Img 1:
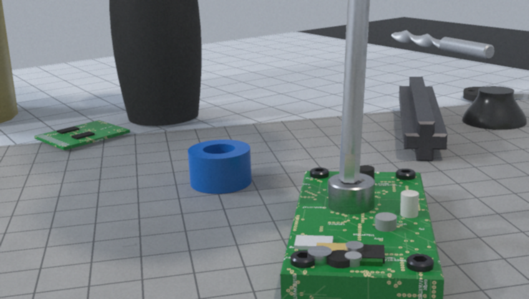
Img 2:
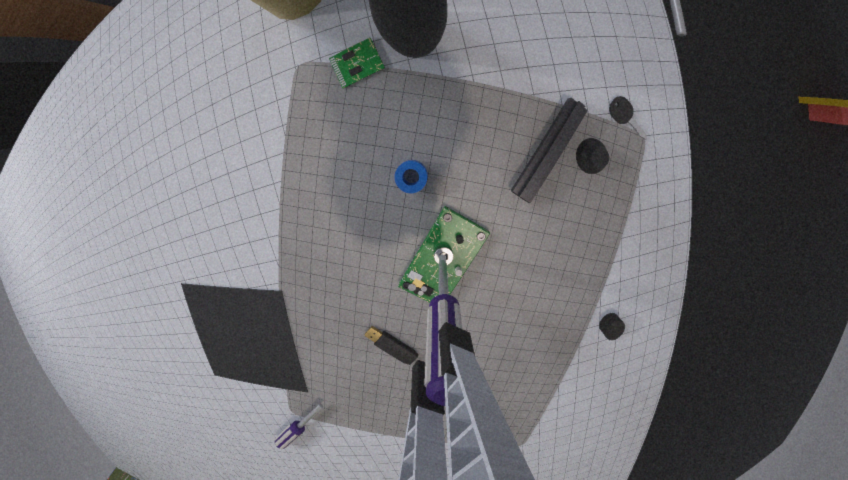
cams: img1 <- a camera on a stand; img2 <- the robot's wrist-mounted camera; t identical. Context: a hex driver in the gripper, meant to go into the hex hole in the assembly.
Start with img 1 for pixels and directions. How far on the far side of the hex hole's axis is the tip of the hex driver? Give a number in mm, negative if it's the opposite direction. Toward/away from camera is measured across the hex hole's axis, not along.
-0.9
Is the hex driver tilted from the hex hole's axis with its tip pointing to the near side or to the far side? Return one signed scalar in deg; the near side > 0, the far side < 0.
-5
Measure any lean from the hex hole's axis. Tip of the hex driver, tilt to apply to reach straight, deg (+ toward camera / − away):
5°
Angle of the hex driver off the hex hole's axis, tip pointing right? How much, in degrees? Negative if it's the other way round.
-3
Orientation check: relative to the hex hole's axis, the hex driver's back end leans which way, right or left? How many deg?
Right, 3 deg
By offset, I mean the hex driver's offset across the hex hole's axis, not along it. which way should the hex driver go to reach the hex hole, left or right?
right
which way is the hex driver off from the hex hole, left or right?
left
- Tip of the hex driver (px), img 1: [348, 179]
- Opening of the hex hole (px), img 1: [351, 180]
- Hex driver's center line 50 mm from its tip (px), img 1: [357, 19]
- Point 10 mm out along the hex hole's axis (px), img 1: [351, 149]
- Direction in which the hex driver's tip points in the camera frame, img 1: [0.00, 0.92, 0.39]
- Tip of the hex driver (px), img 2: [442, 257]
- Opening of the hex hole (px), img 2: [443, 256]
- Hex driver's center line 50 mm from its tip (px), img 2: [443, 294]
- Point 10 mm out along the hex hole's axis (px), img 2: [444, 261]
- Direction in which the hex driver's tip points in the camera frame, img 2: [0.03, -0.40, 0.91]
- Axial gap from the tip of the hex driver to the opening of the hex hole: 0.4 mm
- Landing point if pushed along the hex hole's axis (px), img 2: [442, 257]
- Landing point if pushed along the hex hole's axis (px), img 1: [348, 181]
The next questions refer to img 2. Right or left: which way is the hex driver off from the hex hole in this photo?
It's off to the left.
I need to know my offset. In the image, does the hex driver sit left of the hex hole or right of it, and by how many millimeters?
Left of it, 1.1 mm
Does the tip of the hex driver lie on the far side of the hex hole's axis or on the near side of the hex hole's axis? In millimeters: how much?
Far side, 0.4 mm
